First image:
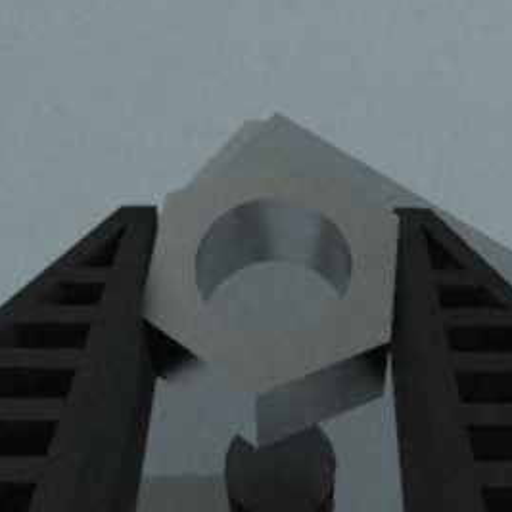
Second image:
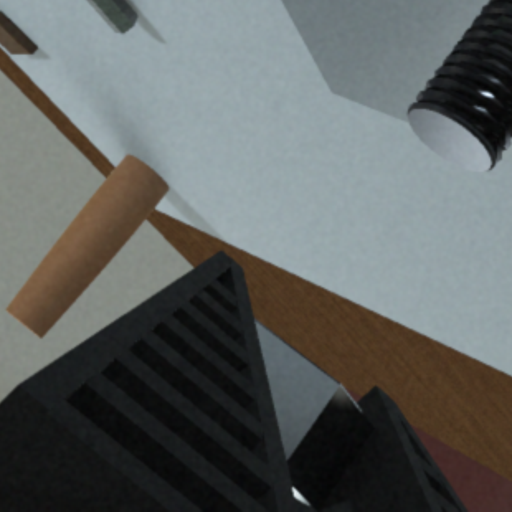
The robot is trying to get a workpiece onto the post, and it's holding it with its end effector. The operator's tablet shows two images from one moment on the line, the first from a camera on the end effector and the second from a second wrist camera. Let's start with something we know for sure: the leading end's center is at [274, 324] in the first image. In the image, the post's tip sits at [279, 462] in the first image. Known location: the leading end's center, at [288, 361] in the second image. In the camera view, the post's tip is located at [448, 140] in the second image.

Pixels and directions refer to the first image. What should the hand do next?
It's lined up and straight, so push it straight on.
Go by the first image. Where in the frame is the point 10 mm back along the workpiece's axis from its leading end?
[273, 281]
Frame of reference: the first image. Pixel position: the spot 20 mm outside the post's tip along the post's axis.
[277, 403]
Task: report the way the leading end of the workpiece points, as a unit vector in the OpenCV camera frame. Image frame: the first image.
[0.00, 0.64, 0.77]
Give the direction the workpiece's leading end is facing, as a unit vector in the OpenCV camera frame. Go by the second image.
[0.60, -0.74, 0.29]
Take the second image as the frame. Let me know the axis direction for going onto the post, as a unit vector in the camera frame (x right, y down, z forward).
[0.60, -0.75, 0.29]
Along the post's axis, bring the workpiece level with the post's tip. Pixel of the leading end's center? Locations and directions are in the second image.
[448, 140]
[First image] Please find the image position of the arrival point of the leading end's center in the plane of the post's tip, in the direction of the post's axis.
[280, 461]
